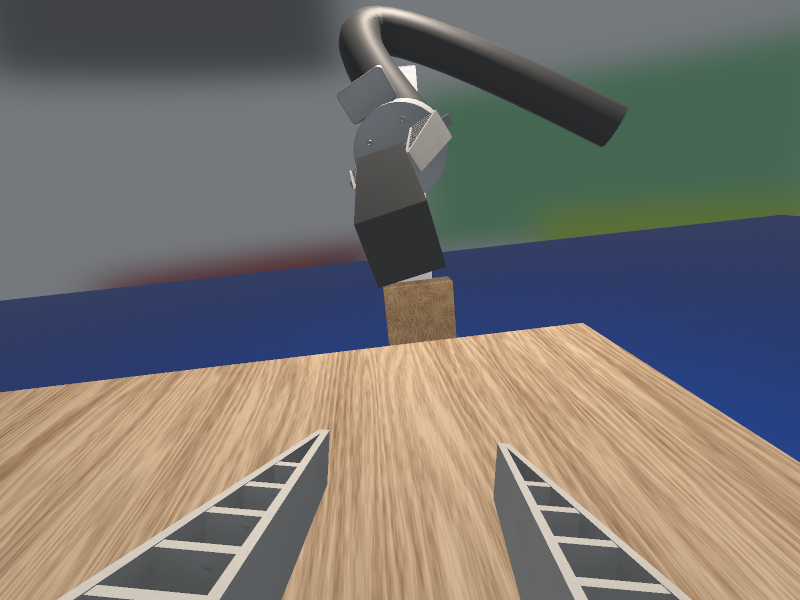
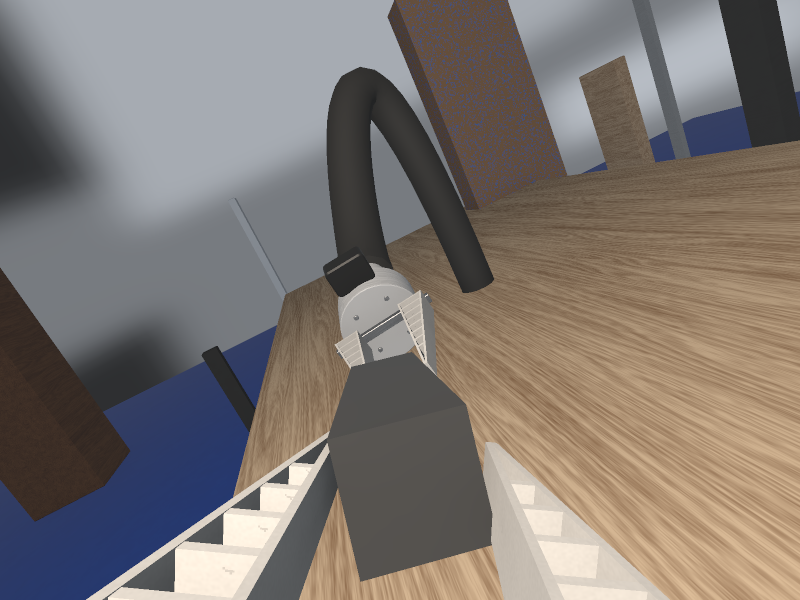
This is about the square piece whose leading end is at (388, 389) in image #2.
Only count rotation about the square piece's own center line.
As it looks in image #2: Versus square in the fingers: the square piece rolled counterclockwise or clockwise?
Counterclockwise
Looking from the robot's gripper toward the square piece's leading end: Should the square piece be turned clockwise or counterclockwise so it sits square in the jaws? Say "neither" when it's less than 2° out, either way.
Clockwise
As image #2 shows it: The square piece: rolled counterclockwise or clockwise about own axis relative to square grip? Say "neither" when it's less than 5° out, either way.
Counterclockwise
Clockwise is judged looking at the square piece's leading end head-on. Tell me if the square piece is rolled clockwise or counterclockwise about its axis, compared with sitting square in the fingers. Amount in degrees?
17° clockwise
